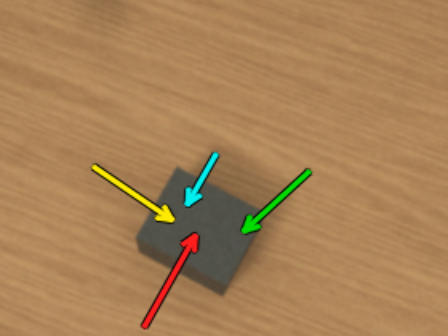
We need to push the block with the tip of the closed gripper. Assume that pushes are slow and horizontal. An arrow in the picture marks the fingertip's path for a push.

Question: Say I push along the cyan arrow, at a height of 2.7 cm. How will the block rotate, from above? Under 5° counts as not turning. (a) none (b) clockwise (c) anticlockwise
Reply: c
